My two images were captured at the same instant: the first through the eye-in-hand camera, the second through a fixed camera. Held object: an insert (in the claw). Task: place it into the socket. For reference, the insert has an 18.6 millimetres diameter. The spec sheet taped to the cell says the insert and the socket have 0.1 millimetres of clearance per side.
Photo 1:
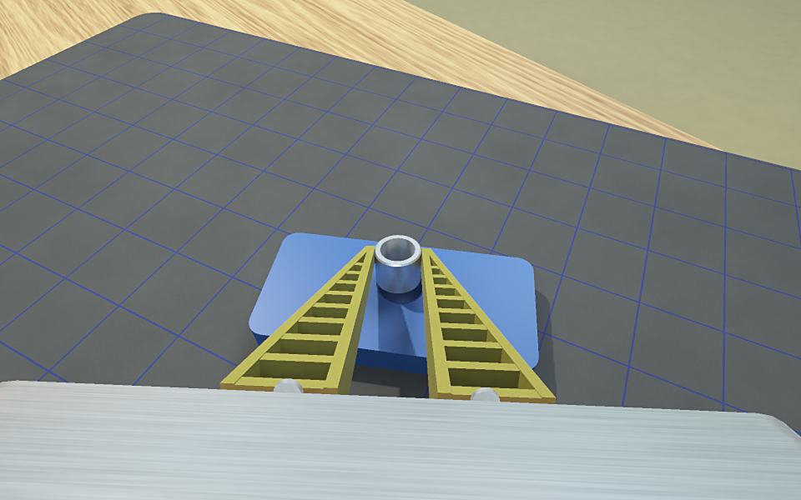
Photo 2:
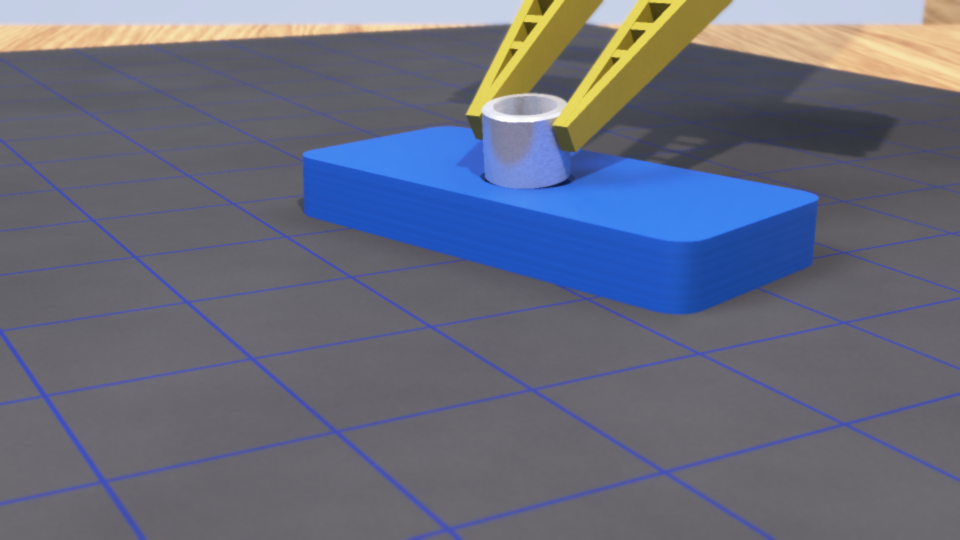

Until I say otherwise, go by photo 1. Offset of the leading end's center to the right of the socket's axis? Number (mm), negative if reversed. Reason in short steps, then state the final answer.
Leading end at (398, 276), socket at (401, 282)
Gap along the axis ≈ 1.5 mm
Pushed straight in, it lands at (398, 279)
Its miss has a component of 3.1 px to the left
Scale that way ≈ 2.41 px/mm
Offset = 3.1 / 2.41 = 1.3 mm
Answer: -1.3

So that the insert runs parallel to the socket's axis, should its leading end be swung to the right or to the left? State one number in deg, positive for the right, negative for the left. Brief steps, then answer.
Leading end at (398, 276)
10 mm back along its center line: (397, 259)
If it were straight, that would be at (398, 261)
The difference has a component of 0.5 px to the left
At about 2.51 px/mm, that's 0.5 / 2.51 = 0.2 mm
Its rear end leans asin(0.2 / 10) = 1° that way, so its leading end points to the right
Answer: -1

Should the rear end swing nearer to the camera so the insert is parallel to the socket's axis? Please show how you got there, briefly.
If it were straight, the insert would be seen about 37° from end-on
It's seen about 45° from end-on
Its rear end leans 45 - 37 = 8° further from the camera, so its leading end points nearer to the camera
Answer: Yes

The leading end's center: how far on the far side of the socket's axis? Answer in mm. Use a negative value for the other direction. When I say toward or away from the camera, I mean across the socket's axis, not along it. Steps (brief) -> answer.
Photo 1: leading end at (398, 276), socket at (401, 282)
Photo 2: leading end at (527, 173), socket at (527, 177)
Let g be the gap along the axis, d the offset away from photo 1's camera, and s the offset to the right in photo 1
s ≈ -1.3 mm
In photo 1 it looks 2.5 mm out along the axis: 0.59 g + 0.8 d = 2.5
In photo 2 it looks 0.9 mm out along the axis: 0.97 g - 0.19 d + 0.12 s = 0.9
Solving: g = 1.5 mm, d = 2.0 mm
Answer: +2.0
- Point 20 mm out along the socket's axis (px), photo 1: (401, 251)
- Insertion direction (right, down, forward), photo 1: [-0.01, 0.65, 0.76]
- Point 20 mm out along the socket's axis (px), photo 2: (529, 86)
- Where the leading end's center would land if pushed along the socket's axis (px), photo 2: (527, 179)

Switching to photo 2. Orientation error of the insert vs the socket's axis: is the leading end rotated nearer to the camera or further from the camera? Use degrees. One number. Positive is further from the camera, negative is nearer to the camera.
+7

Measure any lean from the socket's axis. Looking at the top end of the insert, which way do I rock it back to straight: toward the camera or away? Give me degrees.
Away from the camera, 7°
